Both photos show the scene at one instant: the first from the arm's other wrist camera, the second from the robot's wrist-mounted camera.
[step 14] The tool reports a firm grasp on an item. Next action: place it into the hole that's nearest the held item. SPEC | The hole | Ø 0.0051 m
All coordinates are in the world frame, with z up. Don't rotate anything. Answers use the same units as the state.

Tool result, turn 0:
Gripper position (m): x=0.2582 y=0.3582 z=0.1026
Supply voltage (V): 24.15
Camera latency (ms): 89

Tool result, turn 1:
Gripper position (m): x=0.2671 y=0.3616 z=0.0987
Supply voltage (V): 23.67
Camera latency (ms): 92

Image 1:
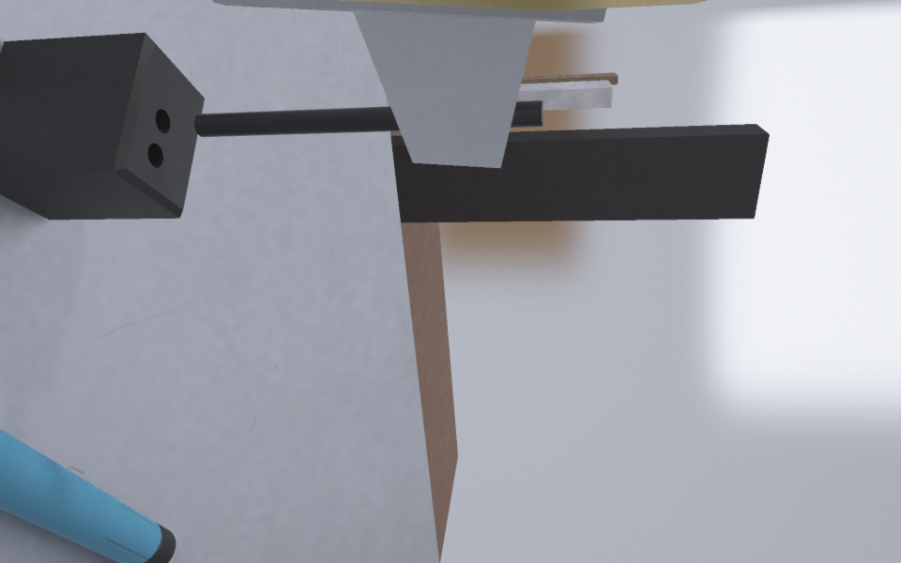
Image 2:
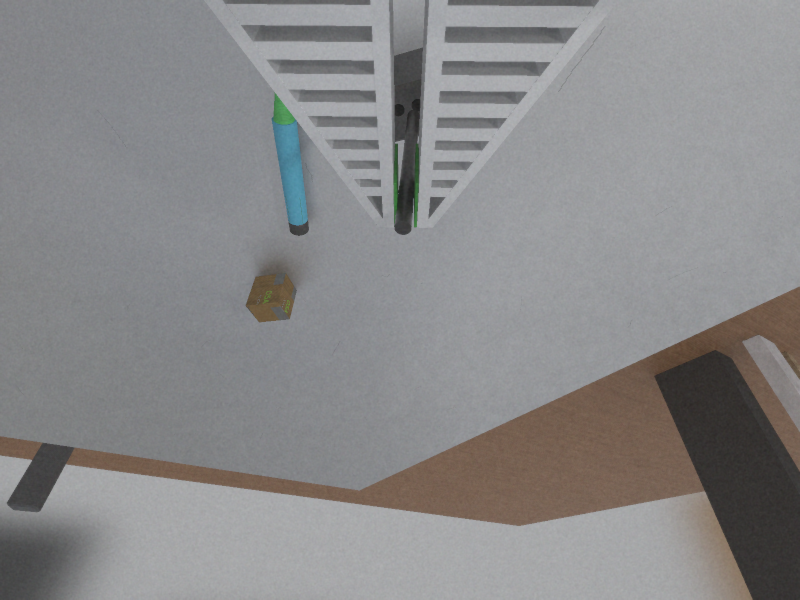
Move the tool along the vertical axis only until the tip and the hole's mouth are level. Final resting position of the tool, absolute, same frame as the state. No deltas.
x=0.2671 y=0.3616 z=0.0893
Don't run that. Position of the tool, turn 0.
x=0.2582 y=0.3582 z=0.1026
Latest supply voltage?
23.67 V
